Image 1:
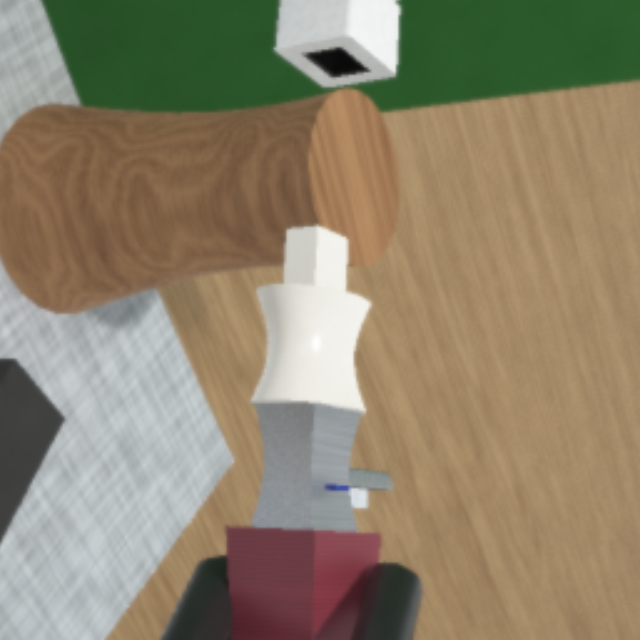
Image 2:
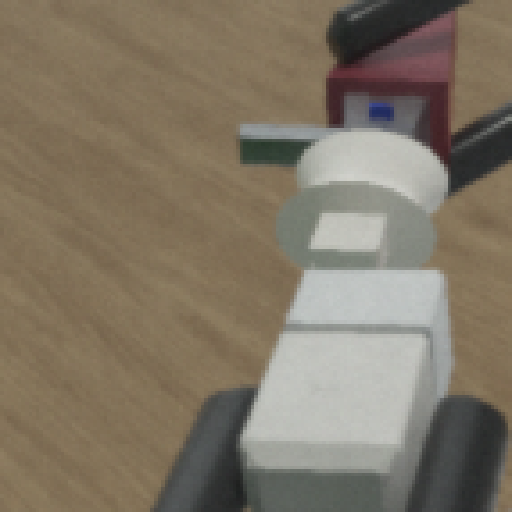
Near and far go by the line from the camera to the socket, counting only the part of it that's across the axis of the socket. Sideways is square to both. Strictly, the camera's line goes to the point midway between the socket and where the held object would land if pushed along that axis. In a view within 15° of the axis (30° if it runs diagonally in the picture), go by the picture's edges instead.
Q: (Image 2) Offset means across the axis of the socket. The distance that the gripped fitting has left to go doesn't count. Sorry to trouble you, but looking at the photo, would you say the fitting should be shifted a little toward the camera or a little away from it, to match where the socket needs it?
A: toward

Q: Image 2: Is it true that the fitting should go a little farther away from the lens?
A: No

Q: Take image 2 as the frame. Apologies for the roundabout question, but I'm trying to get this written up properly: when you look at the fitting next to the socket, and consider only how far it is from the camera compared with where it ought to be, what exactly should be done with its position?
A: Move it closer to the camera

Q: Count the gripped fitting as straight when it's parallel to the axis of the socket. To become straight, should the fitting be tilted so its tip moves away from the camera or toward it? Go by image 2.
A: It should be tilted so its tip moves away from the camera.

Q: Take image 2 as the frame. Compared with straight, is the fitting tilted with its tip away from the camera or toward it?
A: It's tilted with its tip toward the camera.

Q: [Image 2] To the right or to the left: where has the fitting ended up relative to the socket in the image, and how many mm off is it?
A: To the left, 4 mm

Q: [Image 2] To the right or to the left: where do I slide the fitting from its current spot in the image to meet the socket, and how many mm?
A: To the right, 4 mm

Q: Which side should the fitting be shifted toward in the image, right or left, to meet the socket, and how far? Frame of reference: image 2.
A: Right, 4 mm
